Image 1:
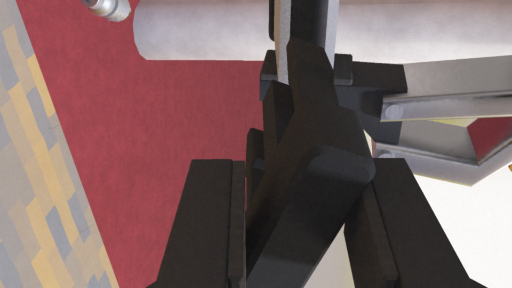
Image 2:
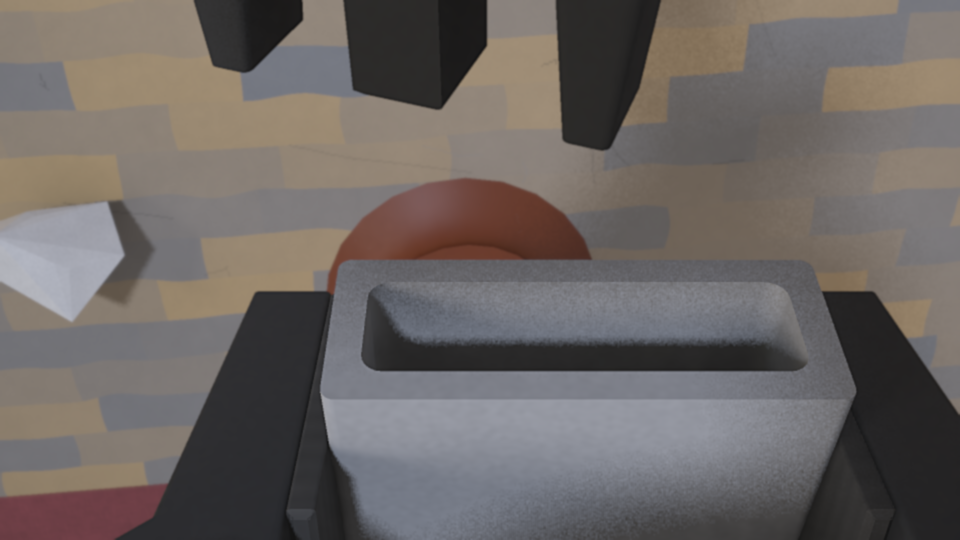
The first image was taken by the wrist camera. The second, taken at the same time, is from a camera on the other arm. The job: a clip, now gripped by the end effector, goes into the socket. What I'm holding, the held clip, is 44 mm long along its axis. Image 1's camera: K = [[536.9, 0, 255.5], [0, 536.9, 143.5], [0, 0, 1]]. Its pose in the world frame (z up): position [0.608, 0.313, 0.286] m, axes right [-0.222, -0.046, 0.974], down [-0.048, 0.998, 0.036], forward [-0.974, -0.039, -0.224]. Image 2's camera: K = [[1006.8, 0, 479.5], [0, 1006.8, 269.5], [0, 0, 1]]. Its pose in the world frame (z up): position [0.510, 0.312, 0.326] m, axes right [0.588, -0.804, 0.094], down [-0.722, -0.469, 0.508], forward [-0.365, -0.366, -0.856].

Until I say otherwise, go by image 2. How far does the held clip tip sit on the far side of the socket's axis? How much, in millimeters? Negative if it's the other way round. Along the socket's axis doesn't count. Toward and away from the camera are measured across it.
6

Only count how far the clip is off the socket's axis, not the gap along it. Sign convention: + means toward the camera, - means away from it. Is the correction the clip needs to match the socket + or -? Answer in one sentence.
The correction is +.

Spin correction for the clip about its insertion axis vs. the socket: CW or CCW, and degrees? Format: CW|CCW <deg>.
CCW 21

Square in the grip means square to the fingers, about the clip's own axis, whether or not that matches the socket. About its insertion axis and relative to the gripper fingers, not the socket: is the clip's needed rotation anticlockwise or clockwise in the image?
anticlockwise

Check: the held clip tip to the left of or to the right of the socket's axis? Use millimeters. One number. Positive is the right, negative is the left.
-11
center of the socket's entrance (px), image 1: [308, 20]
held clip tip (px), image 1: [283, 95]
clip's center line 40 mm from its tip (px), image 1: [297, 221]
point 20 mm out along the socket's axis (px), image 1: [317, 57]
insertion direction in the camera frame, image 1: [-0.01, -0.56, 0.83]
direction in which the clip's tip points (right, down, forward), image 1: [-0.01, -0.57, 0.82]
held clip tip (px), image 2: [422, 74]
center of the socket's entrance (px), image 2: [581, 324]
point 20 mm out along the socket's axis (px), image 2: [606, 74]
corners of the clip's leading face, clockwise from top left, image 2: [208, 65], [268, 9], [642, 82], [608, 152]
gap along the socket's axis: 16 mm
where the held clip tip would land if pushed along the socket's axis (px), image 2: [430, 262]
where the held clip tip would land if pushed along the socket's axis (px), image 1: [280, 62]
